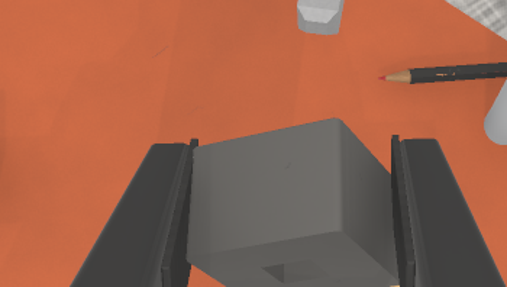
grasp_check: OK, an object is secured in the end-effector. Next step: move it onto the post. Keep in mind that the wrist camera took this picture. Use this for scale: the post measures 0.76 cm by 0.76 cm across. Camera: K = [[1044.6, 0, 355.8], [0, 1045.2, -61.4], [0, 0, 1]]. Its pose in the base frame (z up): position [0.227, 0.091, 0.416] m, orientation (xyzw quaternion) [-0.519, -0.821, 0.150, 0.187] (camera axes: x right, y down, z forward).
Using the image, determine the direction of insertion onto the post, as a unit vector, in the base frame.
[-0.96, -0.23, -0.17]
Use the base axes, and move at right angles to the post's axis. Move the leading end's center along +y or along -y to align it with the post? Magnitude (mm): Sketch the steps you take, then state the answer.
Move right ≈ -1.3 mm, along [-0.24, 0.97, 0.05]
Move farther from the camera ≈ 0.2 mm, along [0.15, 0.09, -0.98]
y: -1.3 × 0.97 + 0.2 × 0.09 = -1.2 mm
Answer: 1.2 mm -y
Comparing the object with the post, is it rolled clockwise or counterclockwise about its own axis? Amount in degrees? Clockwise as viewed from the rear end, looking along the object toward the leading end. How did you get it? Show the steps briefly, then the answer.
Across its leading end, its midline runs from (227, 177) to (369, 149)
Matched to the post, that would run from (219, 165) to (374, 162)
So it's rolled about 23° counterclockwise
Answer: 23 deg counterclockwise
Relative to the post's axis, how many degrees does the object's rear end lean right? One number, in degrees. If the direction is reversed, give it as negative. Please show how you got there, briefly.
Leading end at (297, 163)
10 mm back along its center line: (296, 221)
If it were straight, that would be at (286, 220)
The difference has a component of 10.4 px right
At about 6.19 px/mm, that's 10.4 / 6.19 = 1.7 mm
Its rear end leans asin(1.7 / 10) = 10° that way, so its leading end points left
Answer: +10
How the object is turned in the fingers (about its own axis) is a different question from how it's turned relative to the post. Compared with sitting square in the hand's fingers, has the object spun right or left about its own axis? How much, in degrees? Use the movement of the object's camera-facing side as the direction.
23 deg left
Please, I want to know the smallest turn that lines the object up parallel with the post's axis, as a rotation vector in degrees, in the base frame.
[1, 1, -10]
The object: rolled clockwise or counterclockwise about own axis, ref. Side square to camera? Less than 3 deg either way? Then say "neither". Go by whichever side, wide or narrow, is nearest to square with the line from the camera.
counterclockwise
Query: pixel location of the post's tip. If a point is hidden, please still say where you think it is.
(316, 27)
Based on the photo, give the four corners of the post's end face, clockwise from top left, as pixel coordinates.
(305, 20), (327, 23), (327, 35), (305, 32)
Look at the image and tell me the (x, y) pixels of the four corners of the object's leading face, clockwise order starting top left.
(190, 146), (339, 115), (396, 179), (261, 204)
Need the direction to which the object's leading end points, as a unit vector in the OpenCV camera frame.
[-0.03, -0.80, 0.60]
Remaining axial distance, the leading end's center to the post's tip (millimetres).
27.0 mm
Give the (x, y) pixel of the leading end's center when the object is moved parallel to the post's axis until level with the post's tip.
(323, 28)
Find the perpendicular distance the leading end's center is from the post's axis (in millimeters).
1.3
